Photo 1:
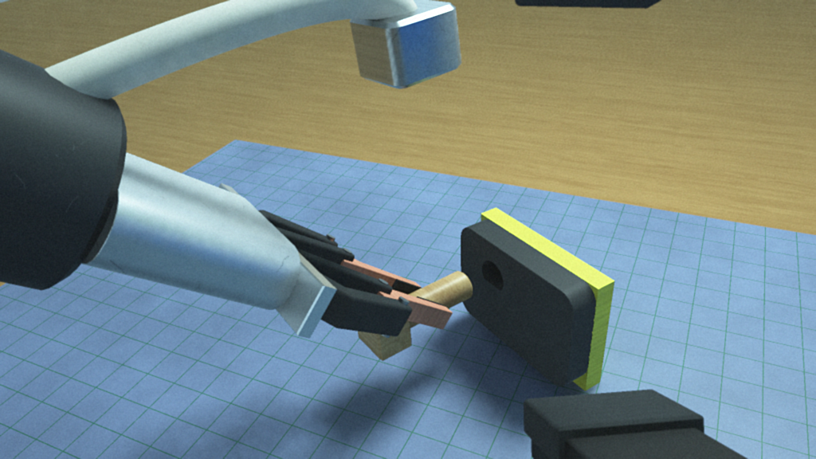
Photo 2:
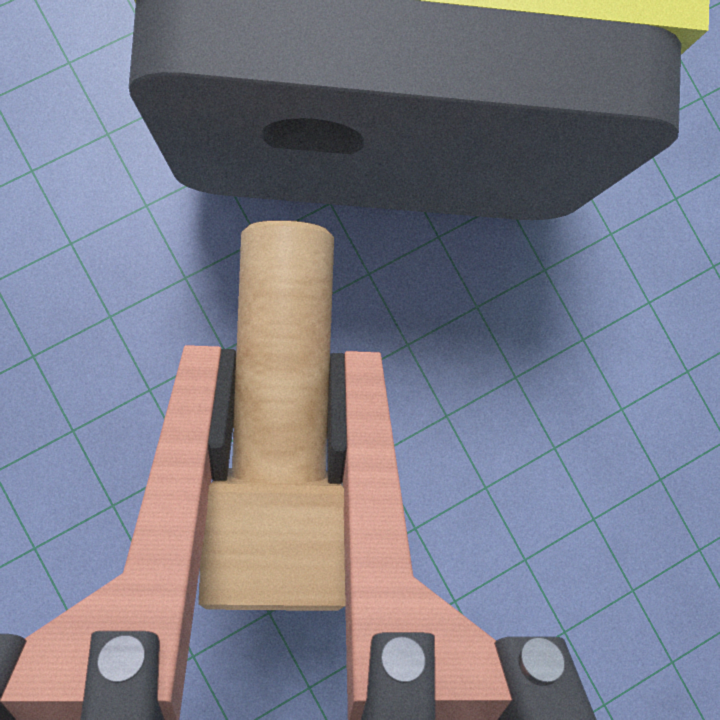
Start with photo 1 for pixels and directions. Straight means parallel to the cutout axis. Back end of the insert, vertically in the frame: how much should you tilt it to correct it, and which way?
2°, up
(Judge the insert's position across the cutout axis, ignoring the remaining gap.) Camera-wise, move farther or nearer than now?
Nearer
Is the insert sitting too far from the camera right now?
Yes
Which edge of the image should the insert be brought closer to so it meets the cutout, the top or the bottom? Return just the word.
bottom
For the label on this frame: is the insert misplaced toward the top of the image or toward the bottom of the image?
Top
